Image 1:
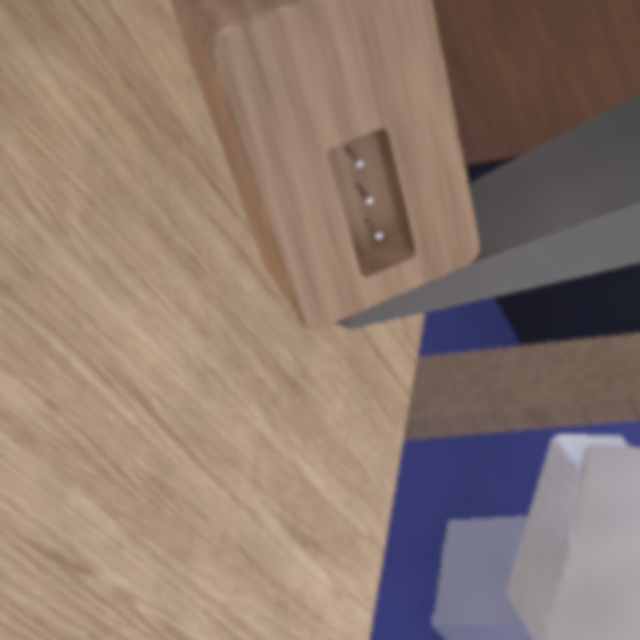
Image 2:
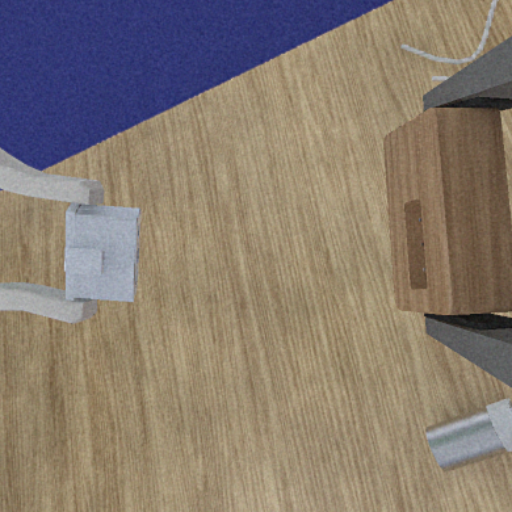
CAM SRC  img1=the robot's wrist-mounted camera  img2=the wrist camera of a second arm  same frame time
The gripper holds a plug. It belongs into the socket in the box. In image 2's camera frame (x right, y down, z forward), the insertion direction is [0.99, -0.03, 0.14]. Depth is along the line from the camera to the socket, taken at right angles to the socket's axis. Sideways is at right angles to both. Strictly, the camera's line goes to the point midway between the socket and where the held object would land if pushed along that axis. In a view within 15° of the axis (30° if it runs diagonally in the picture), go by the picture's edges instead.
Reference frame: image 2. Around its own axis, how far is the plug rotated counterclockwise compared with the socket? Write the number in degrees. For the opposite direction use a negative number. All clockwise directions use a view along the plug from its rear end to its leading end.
-27

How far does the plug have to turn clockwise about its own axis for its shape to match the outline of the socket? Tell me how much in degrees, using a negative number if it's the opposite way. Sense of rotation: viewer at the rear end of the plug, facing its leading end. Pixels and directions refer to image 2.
-27

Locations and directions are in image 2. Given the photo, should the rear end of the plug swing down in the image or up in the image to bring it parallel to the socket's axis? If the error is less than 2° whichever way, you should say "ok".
Down

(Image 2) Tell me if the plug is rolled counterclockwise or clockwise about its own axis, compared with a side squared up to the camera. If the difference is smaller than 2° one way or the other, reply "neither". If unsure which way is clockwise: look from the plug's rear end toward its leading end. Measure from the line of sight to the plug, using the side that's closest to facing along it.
Clockwise

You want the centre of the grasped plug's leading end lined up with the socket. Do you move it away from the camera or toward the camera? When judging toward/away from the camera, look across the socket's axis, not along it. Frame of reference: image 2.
Toward

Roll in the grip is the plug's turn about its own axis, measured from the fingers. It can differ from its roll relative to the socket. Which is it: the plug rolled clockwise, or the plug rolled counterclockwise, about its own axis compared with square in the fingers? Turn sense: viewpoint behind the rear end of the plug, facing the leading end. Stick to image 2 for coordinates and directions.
Clockwise

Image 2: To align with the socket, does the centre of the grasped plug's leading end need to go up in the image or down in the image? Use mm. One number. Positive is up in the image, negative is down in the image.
0.2

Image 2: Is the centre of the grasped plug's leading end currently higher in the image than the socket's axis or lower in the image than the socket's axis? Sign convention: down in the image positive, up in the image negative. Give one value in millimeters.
0.2

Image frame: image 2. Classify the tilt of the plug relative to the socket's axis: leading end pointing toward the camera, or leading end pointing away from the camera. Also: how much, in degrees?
Toward, 5°

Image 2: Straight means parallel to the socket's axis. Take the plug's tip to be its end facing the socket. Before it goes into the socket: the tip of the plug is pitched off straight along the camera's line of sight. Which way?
Toward the lens
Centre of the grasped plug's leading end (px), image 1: [561, 516]
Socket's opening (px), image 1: [373, 205]
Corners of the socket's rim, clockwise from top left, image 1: [325, 150], [386, 125], [417, 256], [362, 279]
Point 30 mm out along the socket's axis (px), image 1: [465, 318]
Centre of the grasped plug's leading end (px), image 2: [137, 255]
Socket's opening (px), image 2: [415, 244]
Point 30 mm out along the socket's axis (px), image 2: [294, 248]
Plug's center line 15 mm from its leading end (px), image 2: [73, 250]
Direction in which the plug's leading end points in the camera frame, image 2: [1.00, 0.08, 0.05]
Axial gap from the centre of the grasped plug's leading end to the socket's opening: 66.5 mm
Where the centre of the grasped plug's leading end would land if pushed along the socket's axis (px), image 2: [404, 245]
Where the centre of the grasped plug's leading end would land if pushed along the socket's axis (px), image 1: [335, 221]
